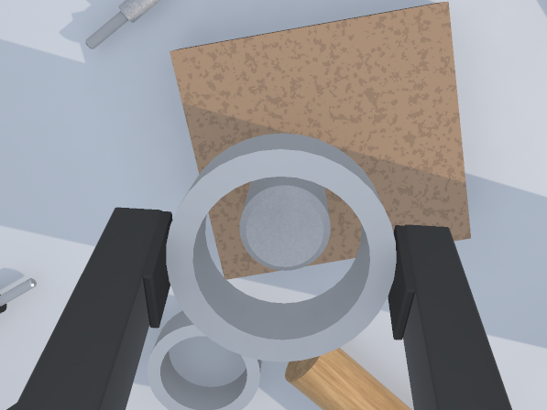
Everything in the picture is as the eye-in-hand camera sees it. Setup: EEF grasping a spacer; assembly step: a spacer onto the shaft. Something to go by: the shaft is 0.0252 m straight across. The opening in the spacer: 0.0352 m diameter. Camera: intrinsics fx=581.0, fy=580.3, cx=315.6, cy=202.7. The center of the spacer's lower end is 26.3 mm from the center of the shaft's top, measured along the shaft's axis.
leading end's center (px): (283, 233)
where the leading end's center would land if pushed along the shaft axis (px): (286, 198)
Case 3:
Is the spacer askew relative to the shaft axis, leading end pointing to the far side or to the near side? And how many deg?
0°
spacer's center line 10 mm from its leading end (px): (282, 249)
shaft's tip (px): (284, 231)
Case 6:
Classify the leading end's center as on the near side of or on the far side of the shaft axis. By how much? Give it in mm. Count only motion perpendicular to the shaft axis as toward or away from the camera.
near side, 9 mm
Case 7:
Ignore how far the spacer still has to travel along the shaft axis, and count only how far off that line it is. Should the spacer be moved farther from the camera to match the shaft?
Yes
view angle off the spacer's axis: 21°
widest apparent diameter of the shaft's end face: 77 px
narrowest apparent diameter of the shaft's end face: 72 px
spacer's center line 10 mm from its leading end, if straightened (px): (282, 249)
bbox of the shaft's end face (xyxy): [246, 194, 323, 266]
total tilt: 0°
